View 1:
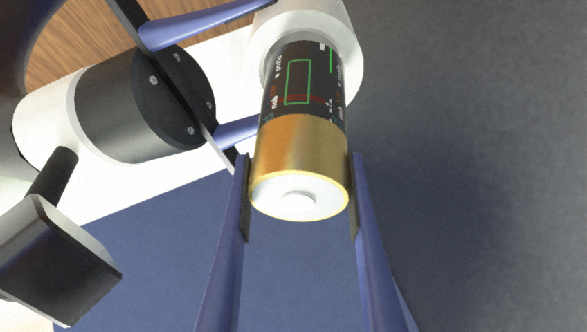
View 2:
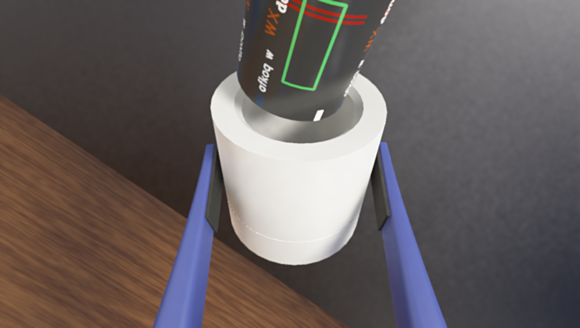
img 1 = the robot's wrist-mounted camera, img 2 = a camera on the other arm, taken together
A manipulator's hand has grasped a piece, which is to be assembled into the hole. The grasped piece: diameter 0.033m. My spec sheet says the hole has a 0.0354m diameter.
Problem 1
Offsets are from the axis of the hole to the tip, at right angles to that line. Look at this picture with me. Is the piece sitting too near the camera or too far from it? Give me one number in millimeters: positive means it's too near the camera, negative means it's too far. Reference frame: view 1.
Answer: +2.7 mm
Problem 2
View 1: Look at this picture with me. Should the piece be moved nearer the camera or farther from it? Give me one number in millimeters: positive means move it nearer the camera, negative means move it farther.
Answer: -2.7 mm
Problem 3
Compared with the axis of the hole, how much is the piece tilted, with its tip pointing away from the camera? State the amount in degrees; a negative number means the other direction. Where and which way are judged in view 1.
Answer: -15
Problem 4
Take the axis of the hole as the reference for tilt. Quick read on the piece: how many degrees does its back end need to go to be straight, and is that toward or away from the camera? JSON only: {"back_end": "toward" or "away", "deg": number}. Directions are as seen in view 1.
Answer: {"back_end": "toward", "deg": 15}
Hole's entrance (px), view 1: [303, 73]
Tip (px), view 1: [305, 73]
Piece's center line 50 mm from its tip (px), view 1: [299, 171]
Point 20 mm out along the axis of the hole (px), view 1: [304, 95]
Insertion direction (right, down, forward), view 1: [-0.01, -0.66, 0.75]
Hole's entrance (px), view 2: [299, 100]
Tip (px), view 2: [292, 79]
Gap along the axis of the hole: 0.0060 m
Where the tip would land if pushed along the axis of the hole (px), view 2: [292, 96]
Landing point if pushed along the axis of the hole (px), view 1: [305, 67]
